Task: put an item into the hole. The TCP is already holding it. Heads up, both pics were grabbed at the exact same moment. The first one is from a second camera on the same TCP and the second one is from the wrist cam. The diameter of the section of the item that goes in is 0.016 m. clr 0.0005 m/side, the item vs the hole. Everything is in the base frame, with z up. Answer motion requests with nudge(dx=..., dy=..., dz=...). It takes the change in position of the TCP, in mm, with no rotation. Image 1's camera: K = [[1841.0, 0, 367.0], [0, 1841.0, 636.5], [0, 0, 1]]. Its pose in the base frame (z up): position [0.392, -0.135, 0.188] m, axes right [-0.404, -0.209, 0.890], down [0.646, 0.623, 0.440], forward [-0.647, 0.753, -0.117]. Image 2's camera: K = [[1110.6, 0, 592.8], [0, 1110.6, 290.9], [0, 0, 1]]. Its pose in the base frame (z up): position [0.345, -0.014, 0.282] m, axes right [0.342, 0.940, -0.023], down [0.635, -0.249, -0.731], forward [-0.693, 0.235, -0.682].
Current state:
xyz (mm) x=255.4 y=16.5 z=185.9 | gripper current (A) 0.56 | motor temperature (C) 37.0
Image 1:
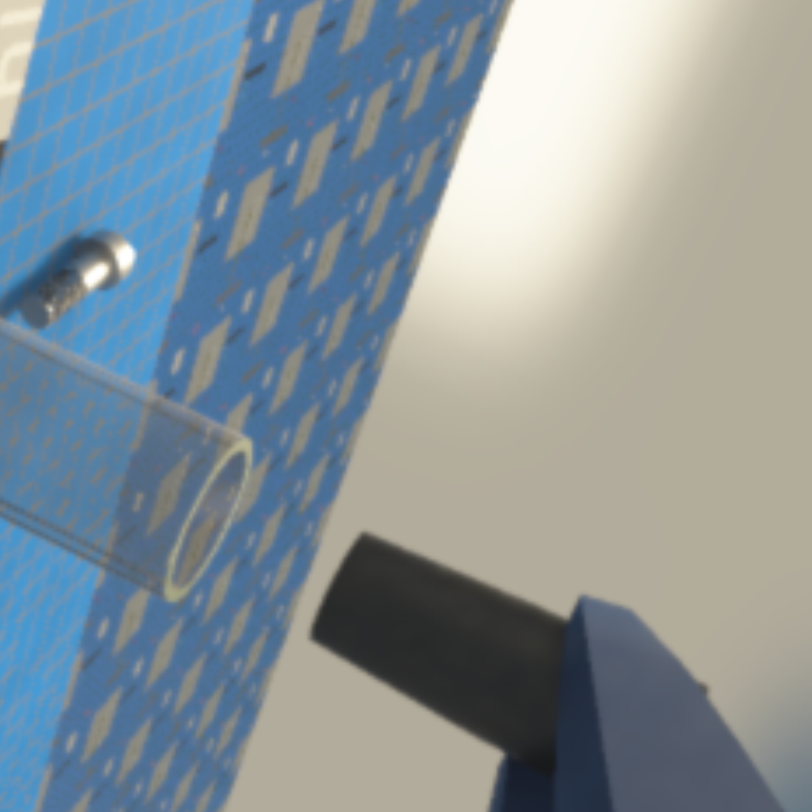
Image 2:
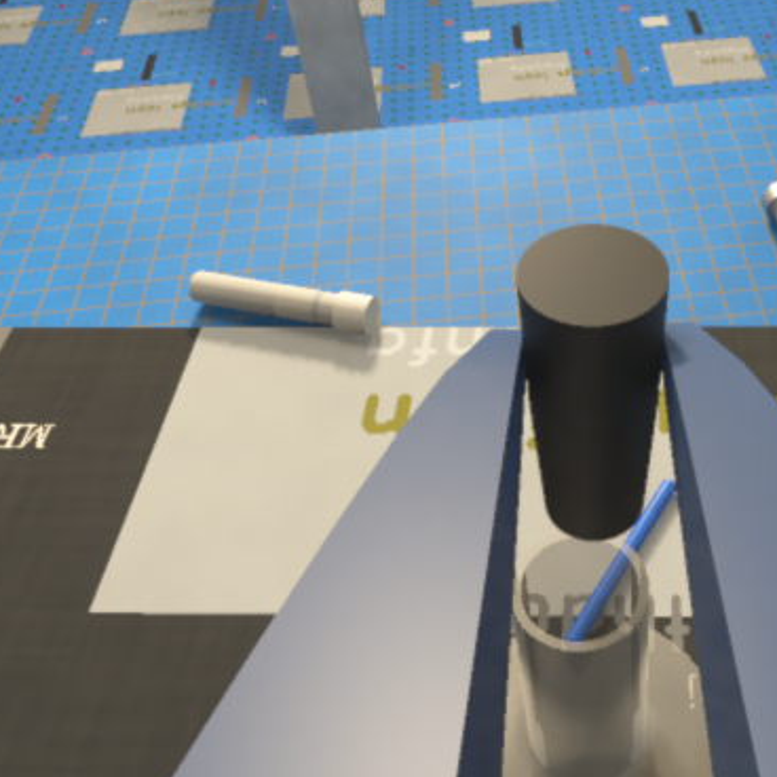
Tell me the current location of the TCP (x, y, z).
x=255.4 y=16.5 z=185.9
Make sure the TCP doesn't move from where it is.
nudge(dx=0.0, dy=0.0, dz=0.0)
